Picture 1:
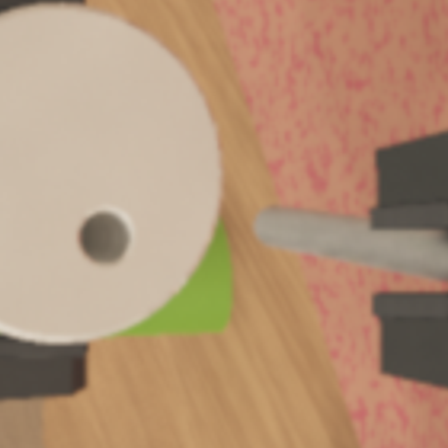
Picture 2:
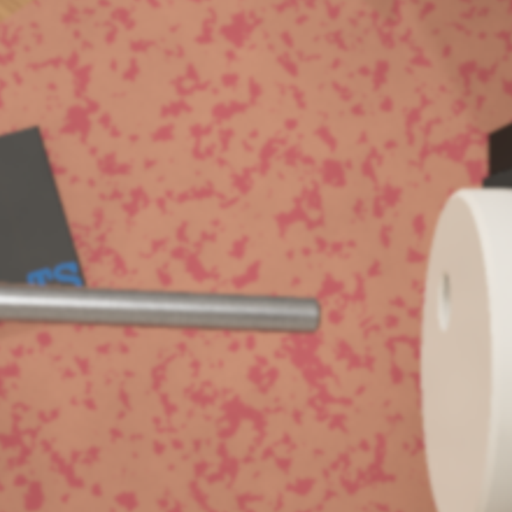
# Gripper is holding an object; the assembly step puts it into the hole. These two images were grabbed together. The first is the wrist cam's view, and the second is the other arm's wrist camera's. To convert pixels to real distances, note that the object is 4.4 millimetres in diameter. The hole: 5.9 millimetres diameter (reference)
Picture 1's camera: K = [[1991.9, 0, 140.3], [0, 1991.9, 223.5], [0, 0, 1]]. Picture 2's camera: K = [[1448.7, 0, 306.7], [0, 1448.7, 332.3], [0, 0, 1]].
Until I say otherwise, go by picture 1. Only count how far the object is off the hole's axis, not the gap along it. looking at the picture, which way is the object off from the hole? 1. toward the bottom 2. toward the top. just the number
2
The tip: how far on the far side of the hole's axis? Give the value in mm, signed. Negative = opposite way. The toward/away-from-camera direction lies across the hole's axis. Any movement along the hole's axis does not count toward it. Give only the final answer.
14.7
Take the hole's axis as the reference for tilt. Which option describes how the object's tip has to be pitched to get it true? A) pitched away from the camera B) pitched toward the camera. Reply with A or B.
B
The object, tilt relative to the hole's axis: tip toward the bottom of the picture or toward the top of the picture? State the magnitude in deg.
2.0 degrees up
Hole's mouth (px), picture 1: (106, 237)
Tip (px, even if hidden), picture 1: (273, 225)
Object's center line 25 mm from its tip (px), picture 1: (343, 237)
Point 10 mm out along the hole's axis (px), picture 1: (132, 238)
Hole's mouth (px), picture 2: (444, 300)
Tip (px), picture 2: (318, 315)
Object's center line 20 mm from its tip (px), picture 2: (146, 308)
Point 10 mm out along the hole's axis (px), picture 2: (351, 300)
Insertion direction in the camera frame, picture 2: [0.99, 0.01, 0.11]
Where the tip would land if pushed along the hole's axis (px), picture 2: (418, 316)
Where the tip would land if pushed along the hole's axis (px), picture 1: (235, 224)
